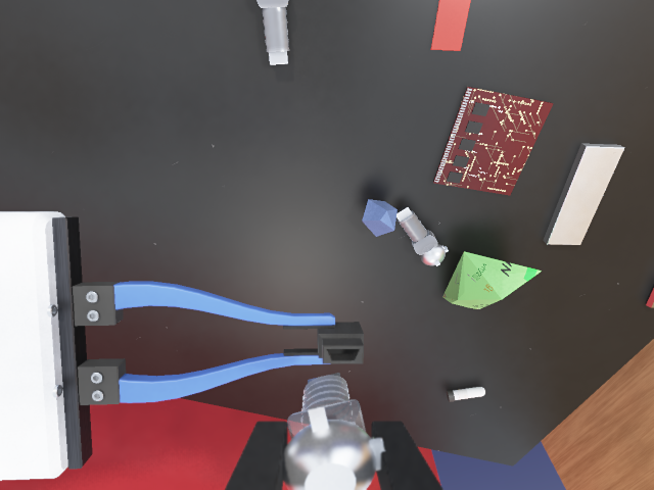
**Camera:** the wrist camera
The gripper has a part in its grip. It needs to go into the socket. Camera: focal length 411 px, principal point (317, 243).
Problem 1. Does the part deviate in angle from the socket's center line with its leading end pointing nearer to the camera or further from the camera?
Further
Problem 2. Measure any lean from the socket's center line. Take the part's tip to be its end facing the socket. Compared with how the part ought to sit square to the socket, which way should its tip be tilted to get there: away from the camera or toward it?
Toward it
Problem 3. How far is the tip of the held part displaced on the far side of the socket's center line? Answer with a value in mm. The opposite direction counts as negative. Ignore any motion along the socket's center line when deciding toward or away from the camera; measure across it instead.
+5.6
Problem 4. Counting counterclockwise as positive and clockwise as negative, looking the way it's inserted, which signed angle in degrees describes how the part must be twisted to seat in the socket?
-13.2°
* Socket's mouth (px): (343, 355)
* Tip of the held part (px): (325, 381)
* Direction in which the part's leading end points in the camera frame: [0.00, 0.00, 1.00]
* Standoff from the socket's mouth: 8.9 mm
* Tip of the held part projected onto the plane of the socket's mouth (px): (324, 371)
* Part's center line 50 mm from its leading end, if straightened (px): (332, 465)
